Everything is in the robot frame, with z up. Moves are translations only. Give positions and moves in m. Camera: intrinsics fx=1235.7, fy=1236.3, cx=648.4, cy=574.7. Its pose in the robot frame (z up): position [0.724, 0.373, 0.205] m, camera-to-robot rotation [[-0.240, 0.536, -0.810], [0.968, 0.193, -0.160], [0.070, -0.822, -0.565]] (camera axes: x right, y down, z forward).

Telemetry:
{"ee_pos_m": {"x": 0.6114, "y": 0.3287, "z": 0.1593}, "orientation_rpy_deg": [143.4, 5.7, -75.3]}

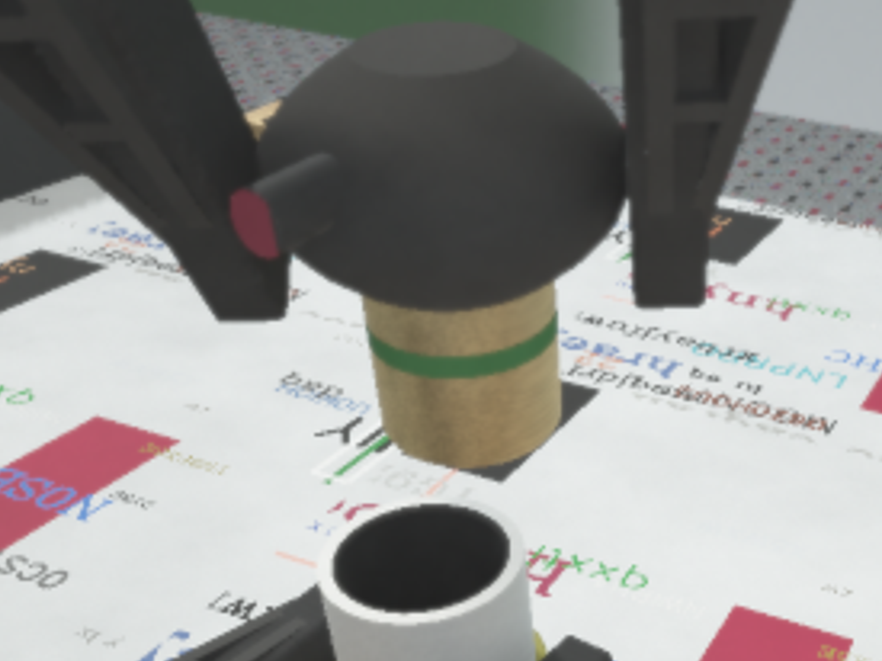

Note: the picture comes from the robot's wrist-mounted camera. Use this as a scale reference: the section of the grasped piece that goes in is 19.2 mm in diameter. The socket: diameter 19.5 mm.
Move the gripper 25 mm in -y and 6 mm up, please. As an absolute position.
{"x": 0.6114, "y": 0.3037, "z": 0.1653}

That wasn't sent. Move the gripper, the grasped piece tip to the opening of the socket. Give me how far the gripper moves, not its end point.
{"x": 0.0006, "y": -0.0064, "z": -0.0188}
